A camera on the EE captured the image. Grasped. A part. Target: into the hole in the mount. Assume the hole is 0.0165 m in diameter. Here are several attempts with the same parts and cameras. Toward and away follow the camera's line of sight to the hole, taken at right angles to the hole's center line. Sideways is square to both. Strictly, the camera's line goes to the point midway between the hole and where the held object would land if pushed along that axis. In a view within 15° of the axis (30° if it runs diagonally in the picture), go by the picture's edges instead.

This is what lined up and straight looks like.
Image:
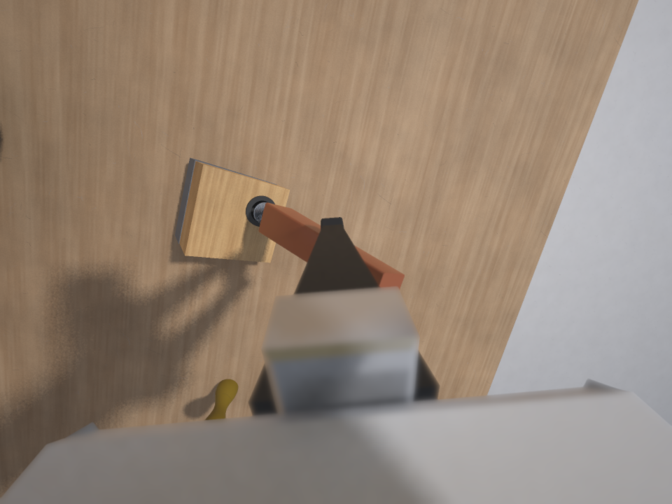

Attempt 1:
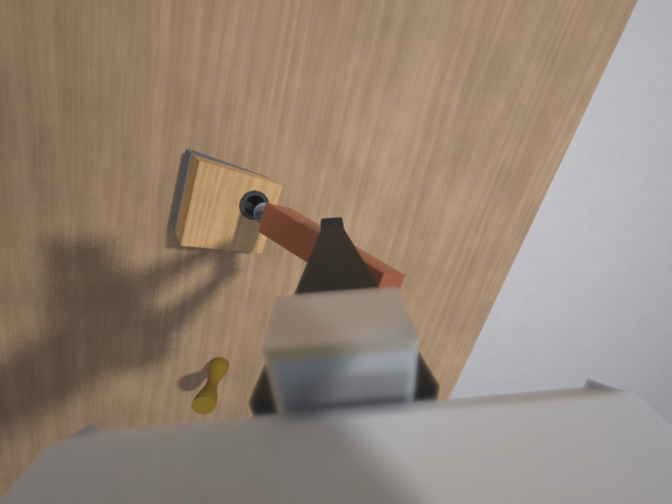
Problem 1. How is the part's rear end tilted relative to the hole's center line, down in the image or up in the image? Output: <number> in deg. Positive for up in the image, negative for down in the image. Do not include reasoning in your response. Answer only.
5

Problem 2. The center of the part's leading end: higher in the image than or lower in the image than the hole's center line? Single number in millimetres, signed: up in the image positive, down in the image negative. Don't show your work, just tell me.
0

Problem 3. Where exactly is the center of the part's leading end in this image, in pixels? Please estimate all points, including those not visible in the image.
[263, 212]
